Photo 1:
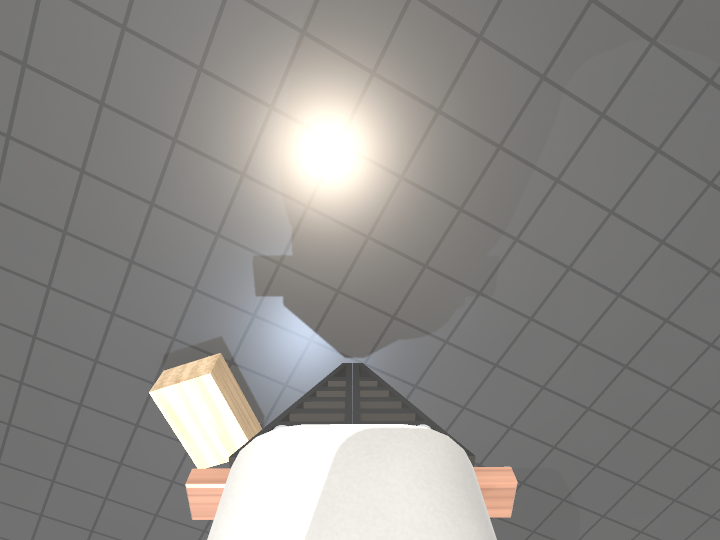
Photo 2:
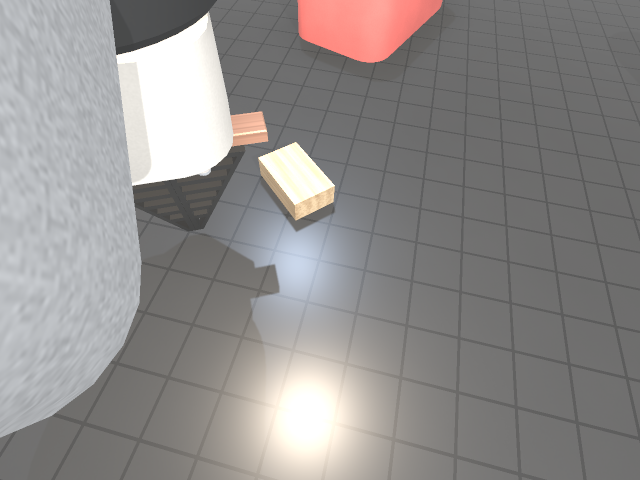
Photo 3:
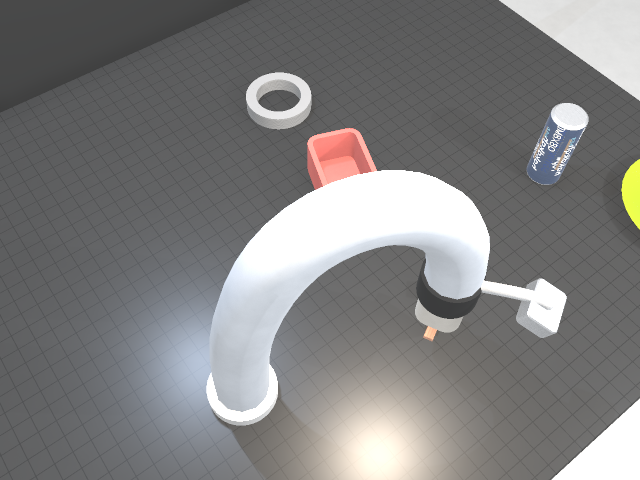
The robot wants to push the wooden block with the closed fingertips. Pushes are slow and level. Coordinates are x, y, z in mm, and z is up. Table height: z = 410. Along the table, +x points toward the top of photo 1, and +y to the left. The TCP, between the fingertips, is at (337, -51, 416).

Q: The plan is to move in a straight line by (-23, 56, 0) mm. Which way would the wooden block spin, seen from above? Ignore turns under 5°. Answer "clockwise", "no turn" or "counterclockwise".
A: clockwise
